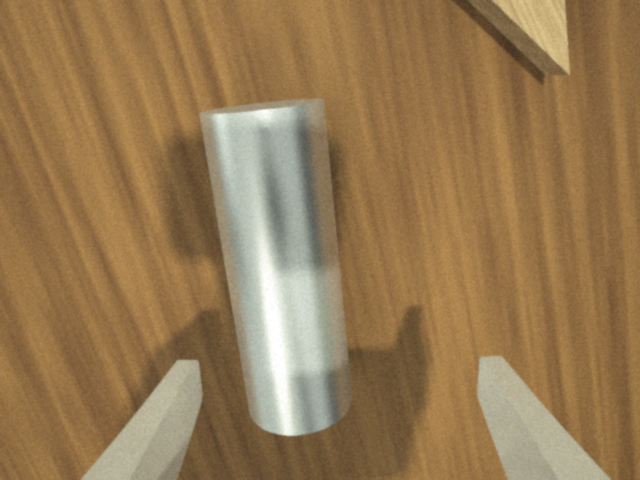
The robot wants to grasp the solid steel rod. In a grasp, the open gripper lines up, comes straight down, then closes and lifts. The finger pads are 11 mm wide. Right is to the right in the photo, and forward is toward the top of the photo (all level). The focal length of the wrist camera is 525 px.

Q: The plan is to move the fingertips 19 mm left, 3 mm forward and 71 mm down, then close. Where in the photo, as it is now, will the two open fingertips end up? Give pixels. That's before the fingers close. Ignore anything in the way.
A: [195, 263] and [377, 260]

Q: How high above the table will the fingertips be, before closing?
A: 8 mm

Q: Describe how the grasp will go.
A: It's held firmly, and lifts cleanly.

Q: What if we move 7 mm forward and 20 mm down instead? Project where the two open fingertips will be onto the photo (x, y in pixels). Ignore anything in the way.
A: [215, 316] and [462, 312]

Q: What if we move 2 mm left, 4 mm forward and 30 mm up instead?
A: [149, 448] and [508, 445]
